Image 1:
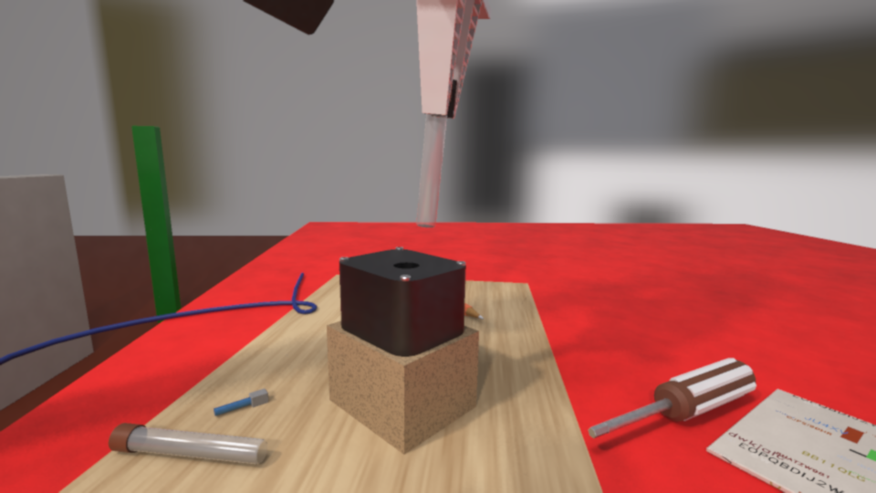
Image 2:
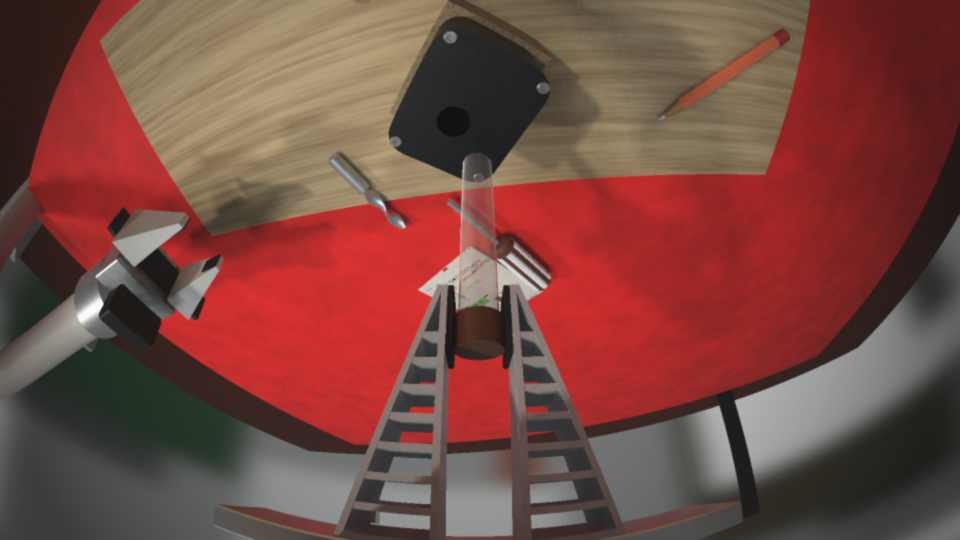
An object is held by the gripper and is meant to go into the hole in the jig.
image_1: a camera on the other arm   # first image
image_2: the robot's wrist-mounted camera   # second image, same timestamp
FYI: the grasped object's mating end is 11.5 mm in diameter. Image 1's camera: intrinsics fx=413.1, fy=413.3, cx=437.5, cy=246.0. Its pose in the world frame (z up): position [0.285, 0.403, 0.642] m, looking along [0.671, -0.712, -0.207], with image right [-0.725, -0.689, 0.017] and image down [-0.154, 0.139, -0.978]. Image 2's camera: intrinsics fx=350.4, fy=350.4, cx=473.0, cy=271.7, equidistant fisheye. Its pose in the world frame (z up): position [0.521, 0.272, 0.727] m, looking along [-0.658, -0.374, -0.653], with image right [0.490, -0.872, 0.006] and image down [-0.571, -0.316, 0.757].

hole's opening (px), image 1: (406, 265)
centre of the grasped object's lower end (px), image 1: (425, 225)
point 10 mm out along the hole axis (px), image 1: (406, 248)
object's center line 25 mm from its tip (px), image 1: (429, 183)
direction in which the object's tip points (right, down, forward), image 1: [-0.10, 0.97, 0.23]
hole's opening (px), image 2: (453, 122)
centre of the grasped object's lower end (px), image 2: (477, 163)
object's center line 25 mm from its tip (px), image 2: (477, 204)
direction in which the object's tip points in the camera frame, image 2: [0.00, -0.81, 0.58]
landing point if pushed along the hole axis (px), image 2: (476, 138)
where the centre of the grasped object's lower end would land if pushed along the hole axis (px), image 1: (425, 262)
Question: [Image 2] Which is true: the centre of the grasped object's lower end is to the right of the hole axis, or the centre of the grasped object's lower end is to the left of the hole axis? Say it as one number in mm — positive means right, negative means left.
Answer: 10.6
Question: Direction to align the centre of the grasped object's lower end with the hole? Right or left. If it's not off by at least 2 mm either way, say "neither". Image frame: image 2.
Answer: left
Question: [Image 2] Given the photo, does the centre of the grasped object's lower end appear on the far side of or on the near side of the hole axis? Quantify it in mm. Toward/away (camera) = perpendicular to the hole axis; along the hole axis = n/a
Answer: 8.2 mm to the far side
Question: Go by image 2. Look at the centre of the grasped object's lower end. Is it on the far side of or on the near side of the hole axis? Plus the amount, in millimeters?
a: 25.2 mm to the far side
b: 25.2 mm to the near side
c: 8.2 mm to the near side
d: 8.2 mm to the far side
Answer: d
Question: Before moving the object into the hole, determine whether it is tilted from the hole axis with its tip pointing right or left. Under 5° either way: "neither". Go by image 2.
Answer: neither
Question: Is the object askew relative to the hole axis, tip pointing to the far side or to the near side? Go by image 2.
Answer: near side
